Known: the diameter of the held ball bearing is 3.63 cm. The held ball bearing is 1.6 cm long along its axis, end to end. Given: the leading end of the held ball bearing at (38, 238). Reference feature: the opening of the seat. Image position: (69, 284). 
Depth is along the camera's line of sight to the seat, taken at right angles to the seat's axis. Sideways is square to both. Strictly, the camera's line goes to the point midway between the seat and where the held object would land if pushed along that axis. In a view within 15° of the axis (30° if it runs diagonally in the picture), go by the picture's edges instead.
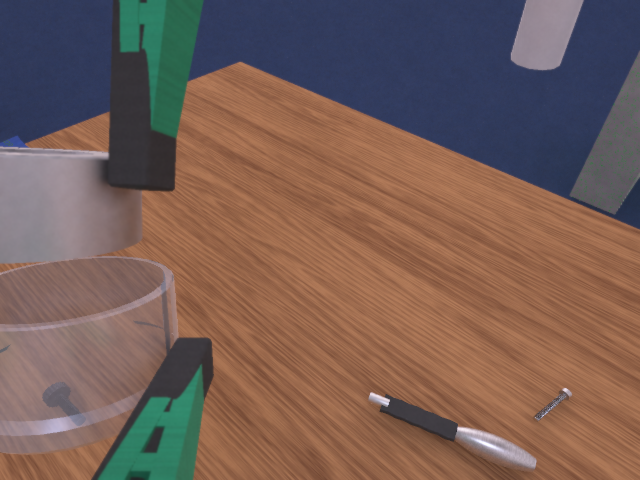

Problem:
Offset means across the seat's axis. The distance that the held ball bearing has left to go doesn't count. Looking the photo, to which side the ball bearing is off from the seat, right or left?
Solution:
Left
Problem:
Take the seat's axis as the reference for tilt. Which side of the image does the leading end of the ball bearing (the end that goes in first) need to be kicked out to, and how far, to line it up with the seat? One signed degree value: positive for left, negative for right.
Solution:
-4°
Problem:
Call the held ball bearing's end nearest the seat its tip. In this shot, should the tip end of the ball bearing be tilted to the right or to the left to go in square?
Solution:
It should be tilted to the right.
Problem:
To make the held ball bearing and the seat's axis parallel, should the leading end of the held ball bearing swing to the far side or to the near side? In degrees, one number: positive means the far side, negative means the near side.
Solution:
1
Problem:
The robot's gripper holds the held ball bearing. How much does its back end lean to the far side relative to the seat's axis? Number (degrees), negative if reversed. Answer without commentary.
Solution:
1
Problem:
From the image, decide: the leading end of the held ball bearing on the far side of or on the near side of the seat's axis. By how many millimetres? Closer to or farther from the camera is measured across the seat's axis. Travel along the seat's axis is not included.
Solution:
near side, 3.1 mm
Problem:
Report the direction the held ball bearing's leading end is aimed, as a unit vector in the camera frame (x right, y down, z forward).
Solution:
[-0.06, 0.98, 0.20]
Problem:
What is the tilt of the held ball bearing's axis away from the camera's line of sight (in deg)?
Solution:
79 degrees
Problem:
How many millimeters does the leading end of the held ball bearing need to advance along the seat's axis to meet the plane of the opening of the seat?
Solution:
10.9 mm
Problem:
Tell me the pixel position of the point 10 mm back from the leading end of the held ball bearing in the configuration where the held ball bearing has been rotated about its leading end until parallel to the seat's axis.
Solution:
(30, 185)
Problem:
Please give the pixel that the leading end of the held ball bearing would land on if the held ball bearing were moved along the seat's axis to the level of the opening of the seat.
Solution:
(47, 293)
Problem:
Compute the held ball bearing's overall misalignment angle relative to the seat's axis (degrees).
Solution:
4 degrees
